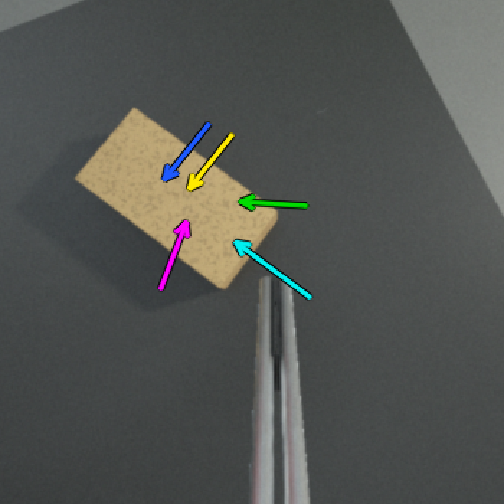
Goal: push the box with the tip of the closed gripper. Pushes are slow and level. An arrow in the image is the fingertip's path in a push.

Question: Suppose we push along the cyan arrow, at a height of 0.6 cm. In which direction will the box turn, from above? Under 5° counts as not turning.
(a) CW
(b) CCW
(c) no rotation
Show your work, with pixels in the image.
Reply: The push goes from (309, 296) to (236, 242).
In the image, it goes mostly left.
The center of mass is at (180, 200). Projected to the push's height, it's at (183, 203).
The push's line passes through the center of mass.
Pushing left, through the center of mass, slides it with almost no turn.
Answer: c
